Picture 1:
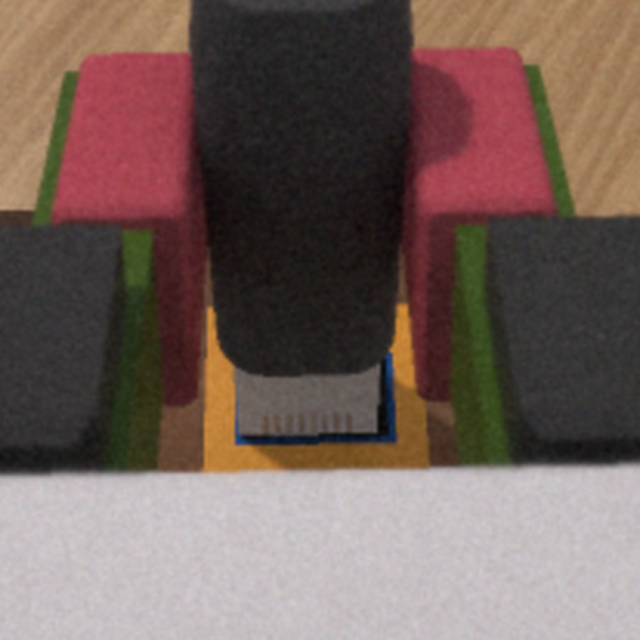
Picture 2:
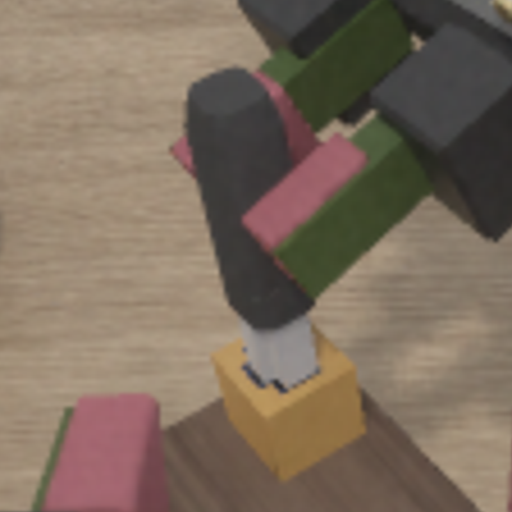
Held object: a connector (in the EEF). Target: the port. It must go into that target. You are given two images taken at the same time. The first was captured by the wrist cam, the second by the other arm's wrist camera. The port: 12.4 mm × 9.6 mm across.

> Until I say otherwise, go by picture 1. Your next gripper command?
Move the connector 0.7 mm to the right. Then guide it straight in.
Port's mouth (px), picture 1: (315, 398)
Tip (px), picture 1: (306, 399)
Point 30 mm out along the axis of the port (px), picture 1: (313, 200)
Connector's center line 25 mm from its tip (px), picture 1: (304, 239)
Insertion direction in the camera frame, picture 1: [0.01, 0.64, 0.77]
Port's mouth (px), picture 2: (281, 360)
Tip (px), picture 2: (284, 361)
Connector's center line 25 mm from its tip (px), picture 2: (261, 255)
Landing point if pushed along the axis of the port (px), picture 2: (284, 362)
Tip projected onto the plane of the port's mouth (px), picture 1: (307, 400)
